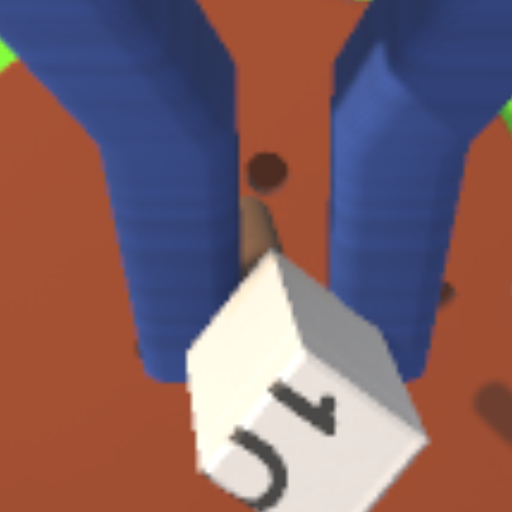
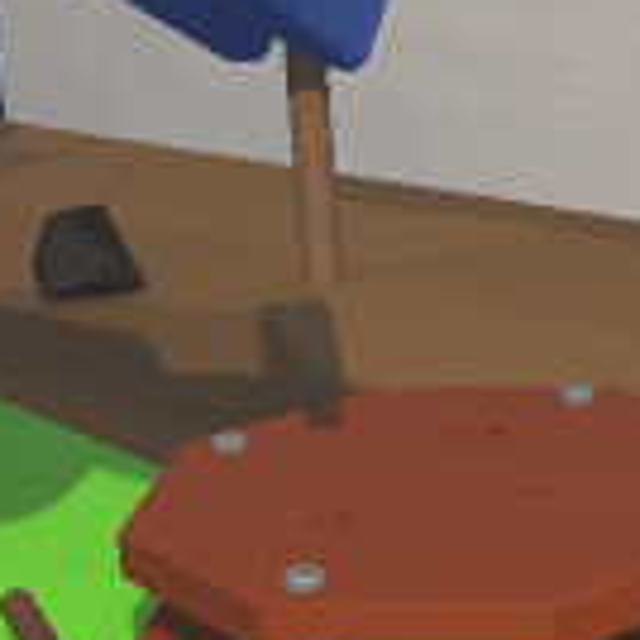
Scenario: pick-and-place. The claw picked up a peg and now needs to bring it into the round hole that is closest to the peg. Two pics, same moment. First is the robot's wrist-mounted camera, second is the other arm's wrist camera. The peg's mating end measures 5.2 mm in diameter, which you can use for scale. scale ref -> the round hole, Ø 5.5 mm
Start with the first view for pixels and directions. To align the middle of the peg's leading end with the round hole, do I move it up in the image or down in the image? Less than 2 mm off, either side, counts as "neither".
neither

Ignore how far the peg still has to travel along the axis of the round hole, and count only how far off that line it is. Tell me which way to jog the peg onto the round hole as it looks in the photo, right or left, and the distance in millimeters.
Right, 1.7 millimeters

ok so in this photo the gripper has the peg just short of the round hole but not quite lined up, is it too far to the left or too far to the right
too far to the left

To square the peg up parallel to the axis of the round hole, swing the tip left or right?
right

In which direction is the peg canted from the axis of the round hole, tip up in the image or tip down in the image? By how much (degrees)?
5 deg up

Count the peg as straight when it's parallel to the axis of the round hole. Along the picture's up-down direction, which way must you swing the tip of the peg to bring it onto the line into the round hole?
Downward

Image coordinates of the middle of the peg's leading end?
[247, 219]

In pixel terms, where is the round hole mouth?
[267, 174]

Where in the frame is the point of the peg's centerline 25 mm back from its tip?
[266, 283]

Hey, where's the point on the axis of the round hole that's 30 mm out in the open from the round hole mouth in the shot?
[263, 211]

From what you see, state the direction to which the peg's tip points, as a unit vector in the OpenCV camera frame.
[-0.12, -0.42, 0.90]

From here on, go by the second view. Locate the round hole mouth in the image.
[330, 521]

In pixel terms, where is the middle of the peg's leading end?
[323, 282]

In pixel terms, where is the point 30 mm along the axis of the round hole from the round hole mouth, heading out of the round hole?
[312, 301]

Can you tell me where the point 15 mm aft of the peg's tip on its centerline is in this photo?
[313, 162]

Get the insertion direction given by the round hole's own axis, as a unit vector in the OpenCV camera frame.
[0.08, 0.91, 0.40]

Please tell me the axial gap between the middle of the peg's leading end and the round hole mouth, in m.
0.0325

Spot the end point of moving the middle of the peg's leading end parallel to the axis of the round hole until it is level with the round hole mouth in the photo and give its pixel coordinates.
[342, 522]

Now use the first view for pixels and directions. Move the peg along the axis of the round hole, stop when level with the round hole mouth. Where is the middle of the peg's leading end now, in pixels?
[253, 178]
